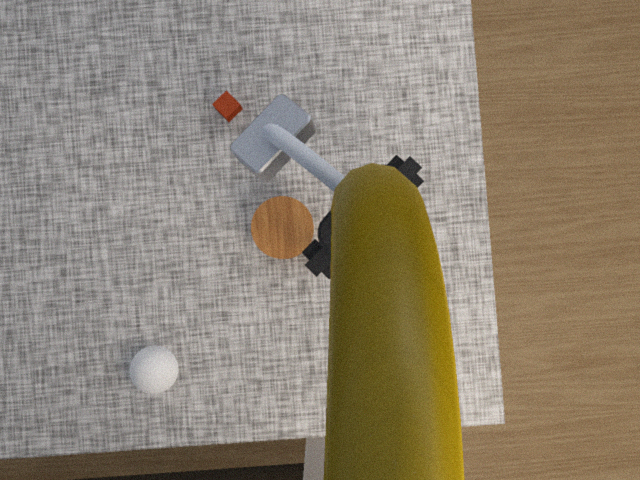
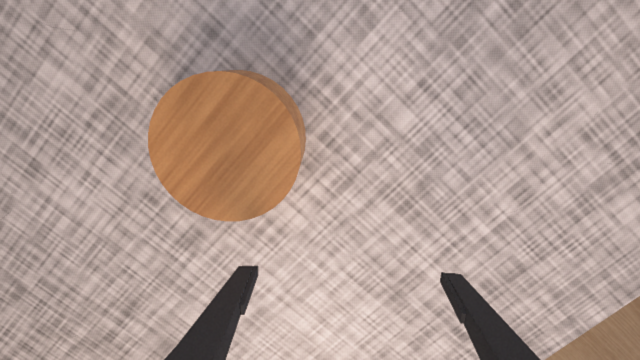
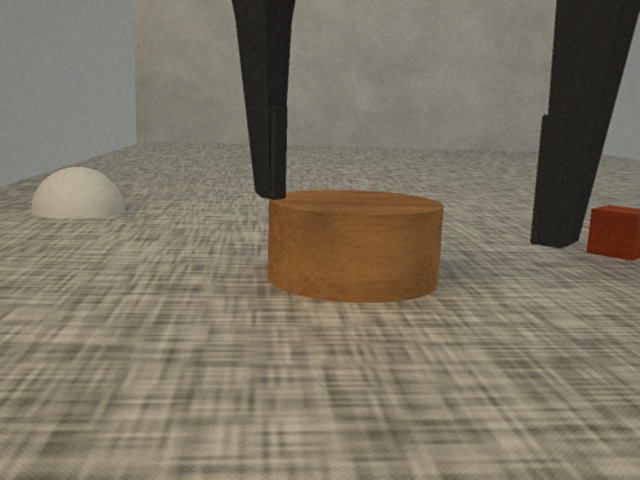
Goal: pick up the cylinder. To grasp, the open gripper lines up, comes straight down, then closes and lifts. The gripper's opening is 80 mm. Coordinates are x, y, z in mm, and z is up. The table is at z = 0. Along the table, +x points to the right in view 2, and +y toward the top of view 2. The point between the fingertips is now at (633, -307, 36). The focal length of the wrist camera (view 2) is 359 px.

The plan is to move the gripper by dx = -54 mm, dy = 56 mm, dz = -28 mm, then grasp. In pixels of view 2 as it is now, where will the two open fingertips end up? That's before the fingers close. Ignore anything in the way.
(150, 131) and (318, 136)

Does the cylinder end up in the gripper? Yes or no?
Yes

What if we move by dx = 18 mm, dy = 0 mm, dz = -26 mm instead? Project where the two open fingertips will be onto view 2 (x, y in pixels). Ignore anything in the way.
(302, 242) and (460, 248)
